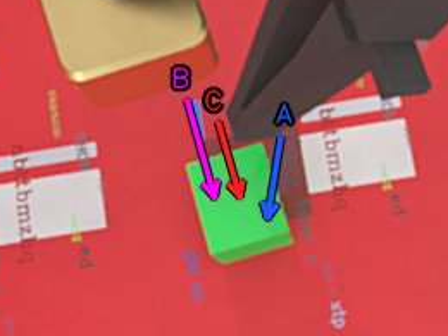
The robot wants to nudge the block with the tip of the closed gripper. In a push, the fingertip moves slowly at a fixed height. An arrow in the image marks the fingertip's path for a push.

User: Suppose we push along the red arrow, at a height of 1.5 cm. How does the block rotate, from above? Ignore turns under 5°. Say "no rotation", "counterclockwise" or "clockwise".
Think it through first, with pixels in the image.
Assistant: The push goes from [218, 123] to [239, 196].
In the image, it goes mostly down.
The center of mass is at [241, 205].
The push's line passes through the center of mass.
Pushing down, through the center of mass, slides it with almost no turn.
Answer: no rotation
